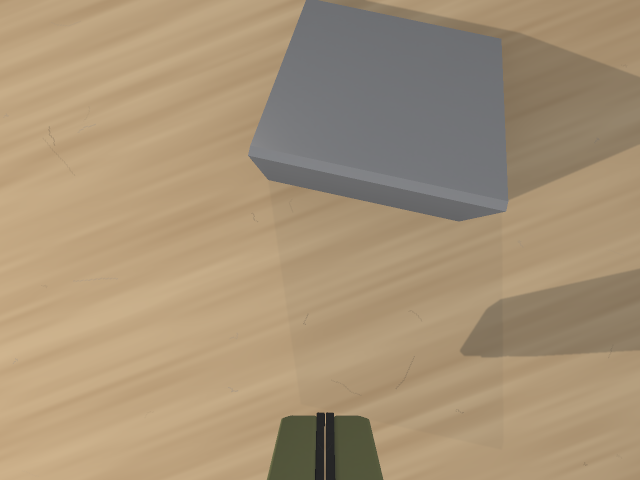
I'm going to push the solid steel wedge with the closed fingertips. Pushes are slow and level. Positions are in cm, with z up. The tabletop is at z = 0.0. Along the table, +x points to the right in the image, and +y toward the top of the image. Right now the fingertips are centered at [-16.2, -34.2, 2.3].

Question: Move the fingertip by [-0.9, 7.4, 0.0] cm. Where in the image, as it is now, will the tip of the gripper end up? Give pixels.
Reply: [283, 72]

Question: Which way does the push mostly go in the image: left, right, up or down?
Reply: up

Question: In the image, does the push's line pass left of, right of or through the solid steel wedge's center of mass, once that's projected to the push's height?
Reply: Left of it

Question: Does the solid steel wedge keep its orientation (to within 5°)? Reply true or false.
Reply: false
